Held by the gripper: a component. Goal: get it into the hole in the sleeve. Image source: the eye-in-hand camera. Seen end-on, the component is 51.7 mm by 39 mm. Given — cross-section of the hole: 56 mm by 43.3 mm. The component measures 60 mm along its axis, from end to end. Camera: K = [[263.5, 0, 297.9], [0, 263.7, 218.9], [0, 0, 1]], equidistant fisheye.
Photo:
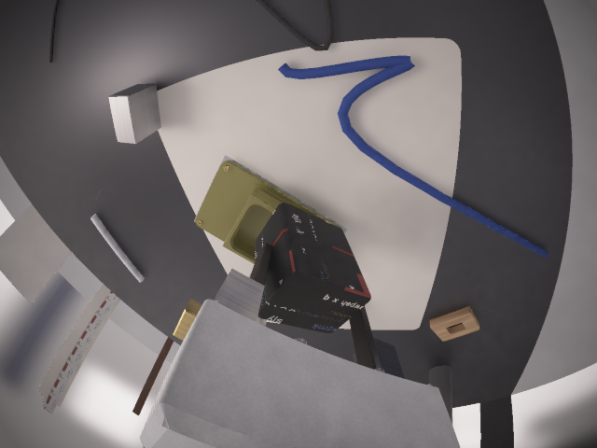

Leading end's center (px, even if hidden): (299, 237)
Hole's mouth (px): (272, 243)
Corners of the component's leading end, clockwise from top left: (281, 200), (344, 230), (314, 266), (253, 243)
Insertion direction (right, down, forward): [0.07, -0.44, 0.89]
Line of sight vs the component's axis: 39°
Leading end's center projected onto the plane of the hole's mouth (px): (301, 226)
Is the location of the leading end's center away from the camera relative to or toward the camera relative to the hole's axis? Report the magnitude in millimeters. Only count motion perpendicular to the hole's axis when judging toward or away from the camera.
20 mm toward
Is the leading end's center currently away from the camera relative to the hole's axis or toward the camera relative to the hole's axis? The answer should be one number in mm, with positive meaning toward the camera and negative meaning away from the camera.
20
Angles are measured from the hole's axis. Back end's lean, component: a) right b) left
a
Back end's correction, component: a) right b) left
b
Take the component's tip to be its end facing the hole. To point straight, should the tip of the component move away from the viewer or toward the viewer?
away
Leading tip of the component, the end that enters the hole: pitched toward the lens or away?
Toward the lens
